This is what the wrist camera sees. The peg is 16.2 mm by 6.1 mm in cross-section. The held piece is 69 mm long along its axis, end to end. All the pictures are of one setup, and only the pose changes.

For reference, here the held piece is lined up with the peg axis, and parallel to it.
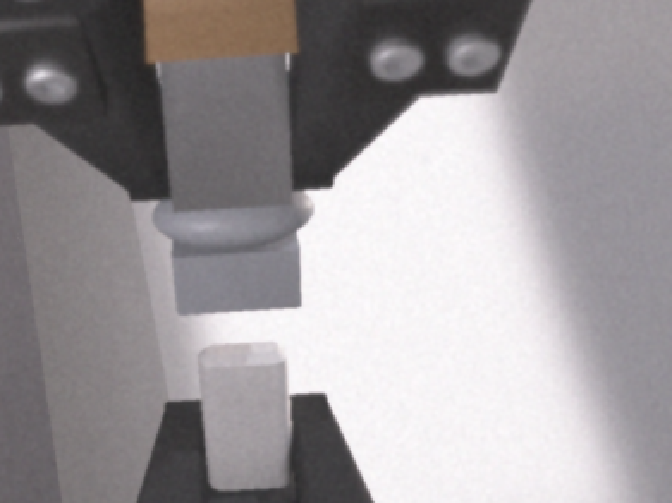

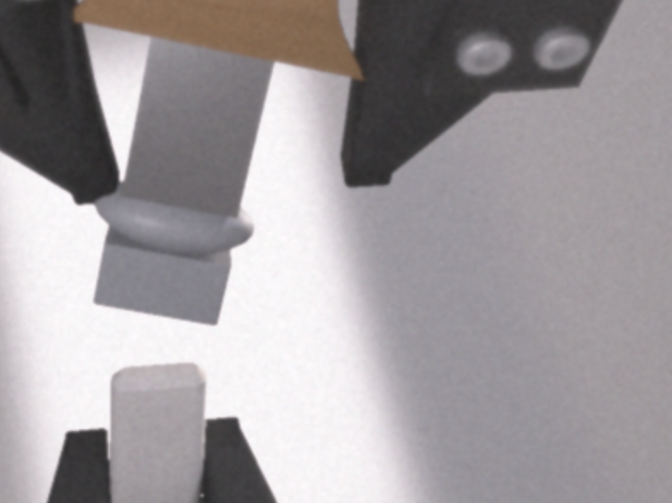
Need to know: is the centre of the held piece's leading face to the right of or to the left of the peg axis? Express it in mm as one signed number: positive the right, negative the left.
-0.8

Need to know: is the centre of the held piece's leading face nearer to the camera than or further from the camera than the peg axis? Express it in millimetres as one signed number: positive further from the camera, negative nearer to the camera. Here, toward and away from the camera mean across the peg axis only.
8.0

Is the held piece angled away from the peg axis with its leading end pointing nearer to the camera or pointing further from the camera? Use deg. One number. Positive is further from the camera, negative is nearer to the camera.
-2.3

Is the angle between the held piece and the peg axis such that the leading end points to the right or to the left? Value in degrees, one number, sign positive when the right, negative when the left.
-9.3

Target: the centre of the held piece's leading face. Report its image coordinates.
[156, 300]

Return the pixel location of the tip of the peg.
[159, 369]

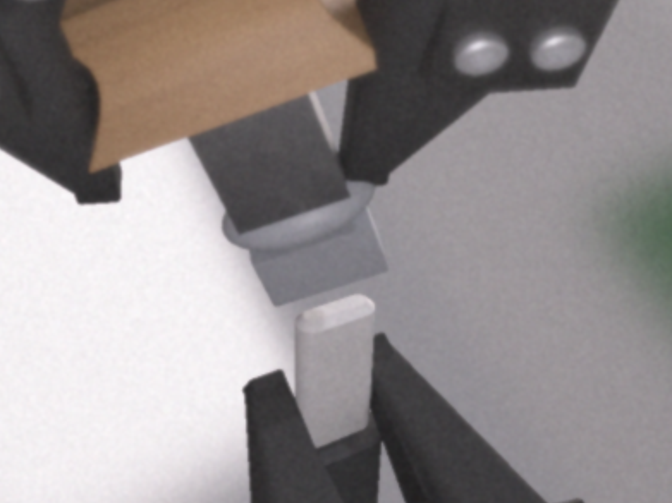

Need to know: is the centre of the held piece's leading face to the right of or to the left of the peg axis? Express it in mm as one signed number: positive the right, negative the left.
-1.8

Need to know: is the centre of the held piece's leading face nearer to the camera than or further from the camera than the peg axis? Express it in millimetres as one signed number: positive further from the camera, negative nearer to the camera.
-1.2

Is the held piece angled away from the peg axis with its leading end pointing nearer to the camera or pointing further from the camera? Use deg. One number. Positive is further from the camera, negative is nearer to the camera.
13.0

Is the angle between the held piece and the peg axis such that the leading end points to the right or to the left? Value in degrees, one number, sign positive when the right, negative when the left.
18.4

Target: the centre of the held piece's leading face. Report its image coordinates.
[326, 268]

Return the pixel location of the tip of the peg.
[335, 307]

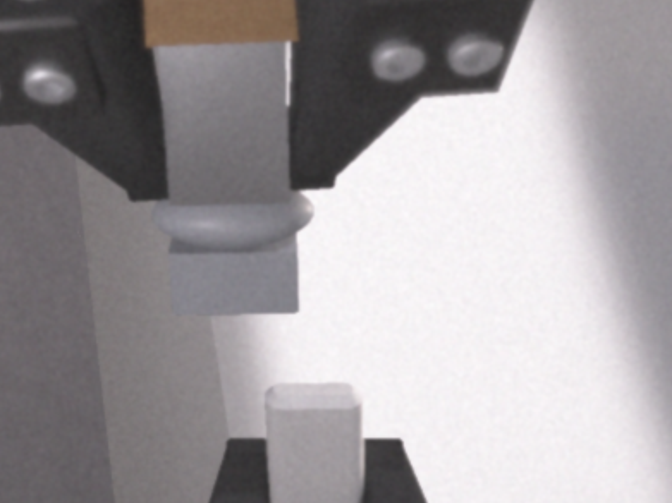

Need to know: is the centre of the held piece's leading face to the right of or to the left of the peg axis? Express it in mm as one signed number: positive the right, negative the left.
-12.1

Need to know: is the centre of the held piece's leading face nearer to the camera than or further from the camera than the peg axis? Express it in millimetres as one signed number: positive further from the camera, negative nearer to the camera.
9.7

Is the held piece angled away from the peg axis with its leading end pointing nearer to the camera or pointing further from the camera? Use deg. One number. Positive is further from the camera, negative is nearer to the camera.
-4.0

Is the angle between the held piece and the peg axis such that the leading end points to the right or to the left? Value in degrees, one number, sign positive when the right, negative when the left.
-0.9

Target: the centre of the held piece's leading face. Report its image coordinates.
[236, 298]

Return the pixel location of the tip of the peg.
[313, 388]

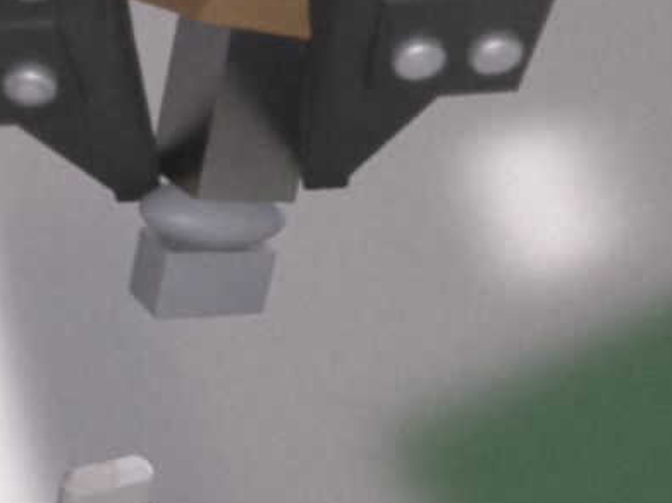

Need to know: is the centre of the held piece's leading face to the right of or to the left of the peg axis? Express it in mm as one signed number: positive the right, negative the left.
9.1

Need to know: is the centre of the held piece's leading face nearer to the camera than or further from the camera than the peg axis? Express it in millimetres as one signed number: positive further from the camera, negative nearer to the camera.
9.3

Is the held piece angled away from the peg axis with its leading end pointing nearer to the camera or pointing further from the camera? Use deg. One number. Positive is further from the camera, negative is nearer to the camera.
-0.3

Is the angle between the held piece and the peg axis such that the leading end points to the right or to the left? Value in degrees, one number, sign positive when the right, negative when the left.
-0.9

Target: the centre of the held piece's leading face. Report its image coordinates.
[196, 302]

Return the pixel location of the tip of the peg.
[109, 467]

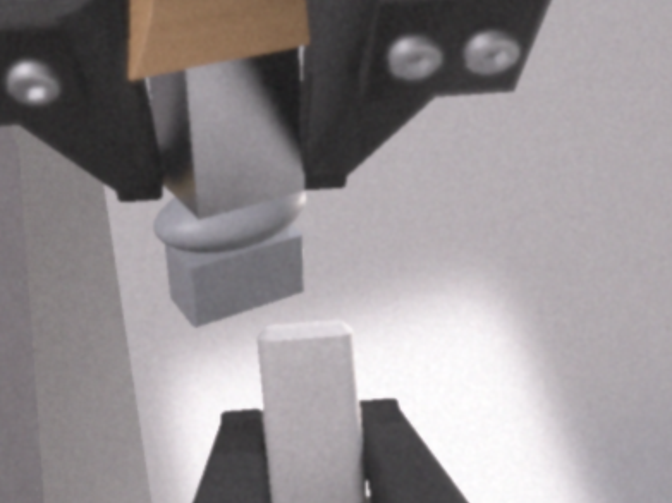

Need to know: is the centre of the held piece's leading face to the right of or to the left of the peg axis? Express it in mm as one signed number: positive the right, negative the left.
-10.9

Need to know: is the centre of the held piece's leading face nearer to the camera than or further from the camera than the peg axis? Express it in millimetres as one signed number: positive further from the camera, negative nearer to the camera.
3.0

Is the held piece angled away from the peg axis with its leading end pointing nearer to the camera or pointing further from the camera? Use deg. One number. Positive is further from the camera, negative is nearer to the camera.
21.7

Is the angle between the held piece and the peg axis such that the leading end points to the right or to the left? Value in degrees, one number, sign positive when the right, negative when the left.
-1.7

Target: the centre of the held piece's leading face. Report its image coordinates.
[237, 294]

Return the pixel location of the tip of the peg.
[303, 324]

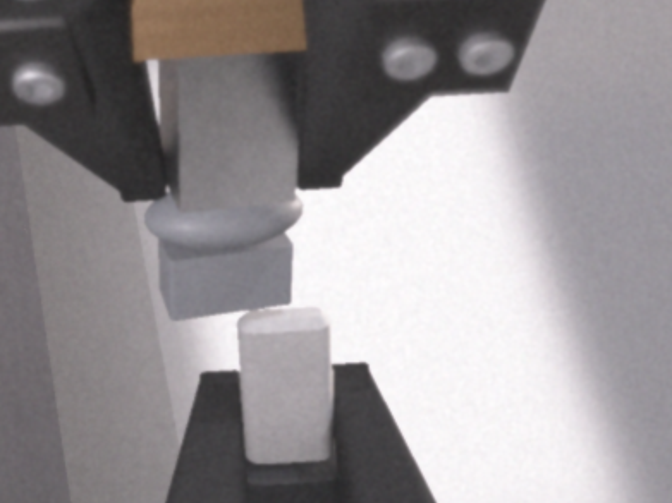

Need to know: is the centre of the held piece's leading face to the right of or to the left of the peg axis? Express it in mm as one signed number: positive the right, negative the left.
-9.9

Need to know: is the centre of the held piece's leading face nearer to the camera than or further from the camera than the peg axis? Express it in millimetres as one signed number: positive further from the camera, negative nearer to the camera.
2.5

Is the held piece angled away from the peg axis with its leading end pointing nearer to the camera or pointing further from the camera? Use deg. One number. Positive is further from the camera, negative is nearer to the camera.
-1.3

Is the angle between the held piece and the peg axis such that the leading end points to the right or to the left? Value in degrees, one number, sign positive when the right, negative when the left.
-3.9

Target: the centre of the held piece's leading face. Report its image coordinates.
[224, 296]

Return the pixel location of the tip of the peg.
[283, 313]

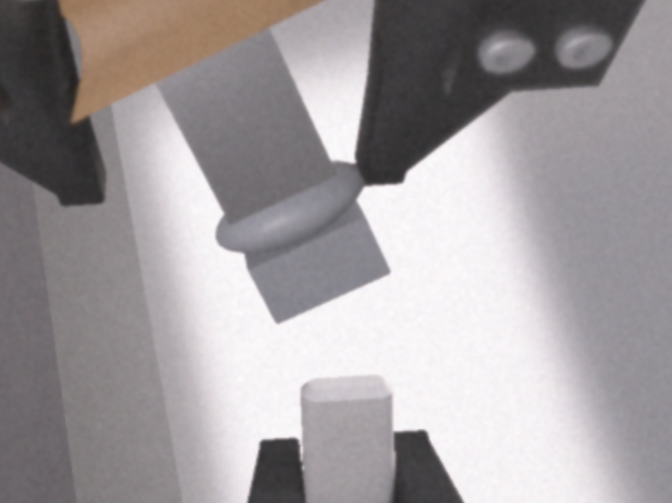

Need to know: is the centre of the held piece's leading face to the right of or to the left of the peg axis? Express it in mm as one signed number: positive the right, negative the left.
-2.6

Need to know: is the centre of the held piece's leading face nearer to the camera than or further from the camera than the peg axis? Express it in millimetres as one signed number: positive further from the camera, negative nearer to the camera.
3.3

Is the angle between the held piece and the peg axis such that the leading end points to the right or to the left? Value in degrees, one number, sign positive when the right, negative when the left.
21.7

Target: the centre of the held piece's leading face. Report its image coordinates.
[328, 285]

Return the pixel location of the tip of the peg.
[346, 381]
